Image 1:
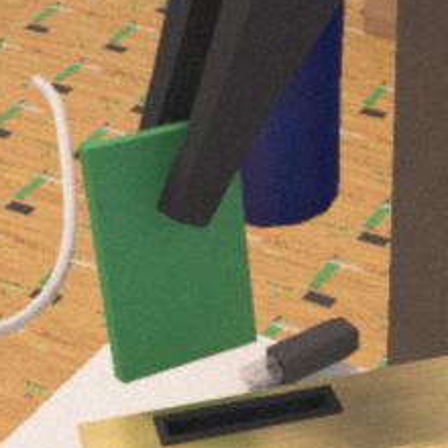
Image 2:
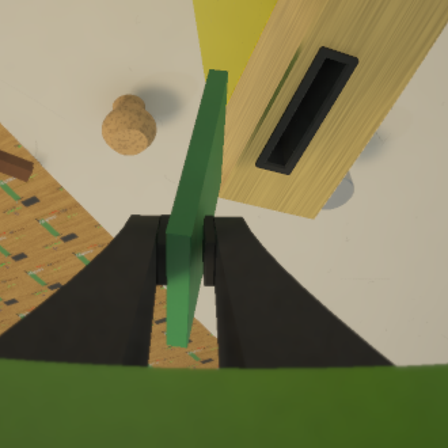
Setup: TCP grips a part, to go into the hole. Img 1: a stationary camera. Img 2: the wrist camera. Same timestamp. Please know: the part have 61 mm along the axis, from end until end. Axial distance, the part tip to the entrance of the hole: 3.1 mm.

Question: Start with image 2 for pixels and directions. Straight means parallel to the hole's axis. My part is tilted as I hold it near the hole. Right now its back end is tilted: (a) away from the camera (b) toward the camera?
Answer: b
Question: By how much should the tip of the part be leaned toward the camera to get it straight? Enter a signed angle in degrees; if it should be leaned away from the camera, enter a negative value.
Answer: 5°
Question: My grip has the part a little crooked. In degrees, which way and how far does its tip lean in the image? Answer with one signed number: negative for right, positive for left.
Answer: -9°
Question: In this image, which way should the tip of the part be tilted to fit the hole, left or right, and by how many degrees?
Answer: Left, 9 degrees
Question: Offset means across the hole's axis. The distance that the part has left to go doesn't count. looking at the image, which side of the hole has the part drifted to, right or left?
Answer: left
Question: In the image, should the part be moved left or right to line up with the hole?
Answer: Right
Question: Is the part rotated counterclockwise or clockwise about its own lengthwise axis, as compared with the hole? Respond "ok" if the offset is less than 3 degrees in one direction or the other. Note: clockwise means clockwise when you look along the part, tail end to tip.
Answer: counterclockwise
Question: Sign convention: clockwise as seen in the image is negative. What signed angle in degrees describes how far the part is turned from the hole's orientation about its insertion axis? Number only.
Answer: 18
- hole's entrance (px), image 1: (248, 412)
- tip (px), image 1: (187, 360)
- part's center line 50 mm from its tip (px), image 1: (163, 175)
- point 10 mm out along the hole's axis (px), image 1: (245, 380)
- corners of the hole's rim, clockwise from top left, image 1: (165, 420), (322, 391), (329, 405), (170, 435)
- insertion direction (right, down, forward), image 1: [0.02, 0.79, 0.62]
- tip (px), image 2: (215, 128)
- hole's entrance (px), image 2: (304, 116)
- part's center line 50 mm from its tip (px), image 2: (186, 259)
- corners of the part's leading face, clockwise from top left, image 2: (209, 68), (228, 70), (221, 181), (204, 179)
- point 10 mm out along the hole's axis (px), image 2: (309, 139)
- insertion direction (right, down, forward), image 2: [0.01, -0.70, 0.71]
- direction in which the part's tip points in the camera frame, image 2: [0.19, -0.65, 0.74]
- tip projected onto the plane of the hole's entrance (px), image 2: (215, 121)
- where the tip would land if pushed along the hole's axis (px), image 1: (188, 369)
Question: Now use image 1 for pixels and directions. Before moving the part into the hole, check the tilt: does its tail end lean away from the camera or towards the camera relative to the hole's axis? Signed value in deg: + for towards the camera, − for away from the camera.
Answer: -10
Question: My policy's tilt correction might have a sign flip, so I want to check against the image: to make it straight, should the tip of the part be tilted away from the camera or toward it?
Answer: The tip should be tilted away from the camera.
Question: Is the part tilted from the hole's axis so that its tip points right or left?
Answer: right
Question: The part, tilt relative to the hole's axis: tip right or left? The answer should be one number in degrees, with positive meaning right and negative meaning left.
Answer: +2
